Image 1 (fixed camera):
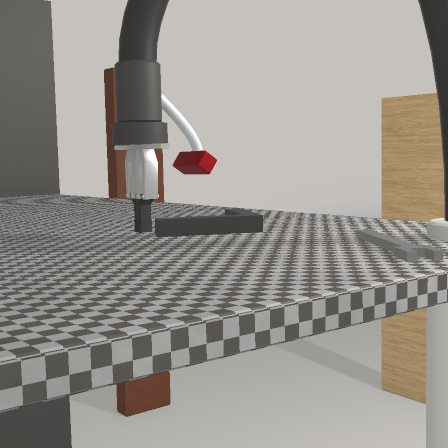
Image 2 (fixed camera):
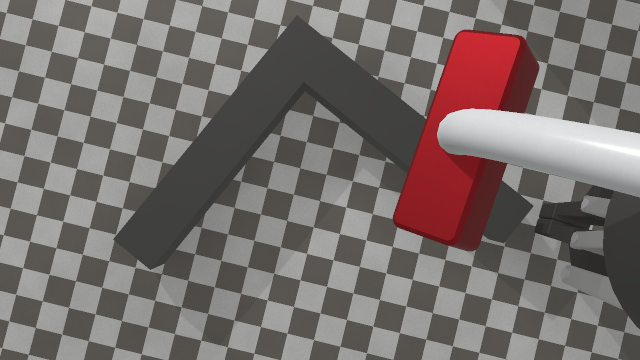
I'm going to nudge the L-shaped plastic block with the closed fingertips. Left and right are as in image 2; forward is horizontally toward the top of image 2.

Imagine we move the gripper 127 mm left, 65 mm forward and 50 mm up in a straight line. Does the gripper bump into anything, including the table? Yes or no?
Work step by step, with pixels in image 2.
Path of the gripper's tip: (555, 223) to (294, 68)
Height above the table: 8 mm to 58 mm
After 10 mm, a finger hits the L-shaped plastic block at (533, 205).
Answer: Yes
